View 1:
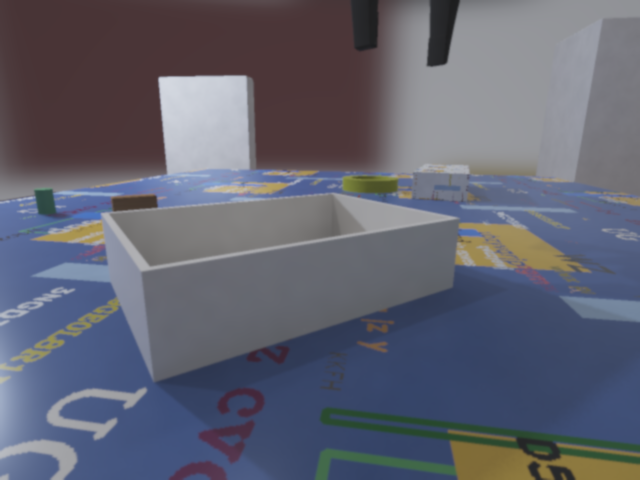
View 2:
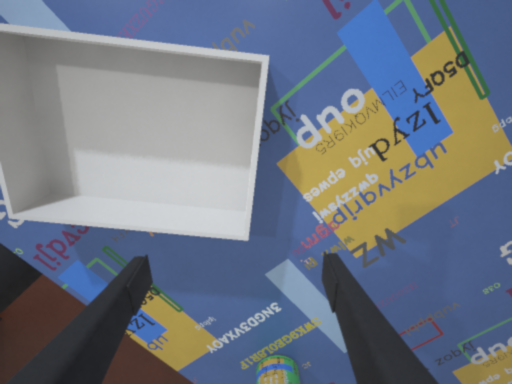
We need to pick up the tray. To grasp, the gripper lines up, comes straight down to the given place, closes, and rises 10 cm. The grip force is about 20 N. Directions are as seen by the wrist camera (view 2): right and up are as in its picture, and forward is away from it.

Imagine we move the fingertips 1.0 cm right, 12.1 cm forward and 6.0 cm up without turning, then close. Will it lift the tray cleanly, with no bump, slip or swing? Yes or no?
Yes
